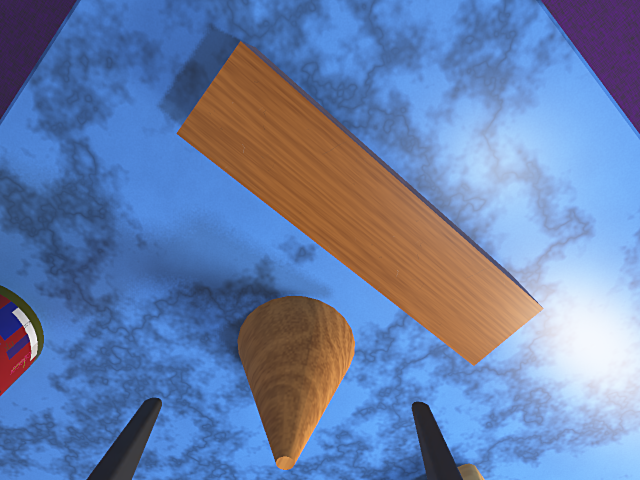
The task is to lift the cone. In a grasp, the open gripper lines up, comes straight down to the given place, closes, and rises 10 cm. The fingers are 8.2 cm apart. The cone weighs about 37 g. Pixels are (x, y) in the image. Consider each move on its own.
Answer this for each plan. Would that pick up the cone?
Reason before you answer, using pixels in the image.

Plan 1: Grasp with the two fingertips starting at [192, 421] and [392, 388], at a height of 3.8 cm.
Way in: clear.
The fingers overlap it by 2.6 cm from their tips.
Width at the pads: 2.6 cm
Once gripped, the pads press on it about 20° from head-on.
Weight: about 37 g
Center of mass: [293, 372], 0.0 cm horizontally from the middle of where it's gripped
The pads can hold that.
Answer: Yes

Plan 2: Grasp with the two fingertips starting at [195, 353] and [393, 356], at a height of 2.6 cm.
Way in: clear.
The fingers overlap it by 1.3 cm from their tips.
They meet a corner or a slope.
That's too steep for friction to hold.
Answer: No

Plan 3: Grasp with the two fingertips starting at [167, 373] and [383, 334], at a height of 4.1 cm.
Way in: clear.
Between the pads: nothing. They close 1.4 cm to the side of it.
Answer: No

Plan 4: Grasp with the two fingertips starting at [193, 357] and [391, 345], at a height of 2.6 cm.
Way in: clear.
The fingers overlap it by 0.9 cm from their tips.
They only catch its edge, so the first finger pushes it aside.
Answer: No

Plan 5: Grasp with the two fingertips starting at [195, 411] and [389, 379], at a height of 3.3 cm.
Way in: clear.
The fingers overlap it by 3.2 cm from their tips.
Width at the pads: 3.0 cm
Once gripped, the pads press on it about 20° from head-on.
Weight: about 37 g
Center of mass: [293, 372], 0.0 cm horizontally from the middle of where it's gripped
The pads can hold that.
Answer: Yes
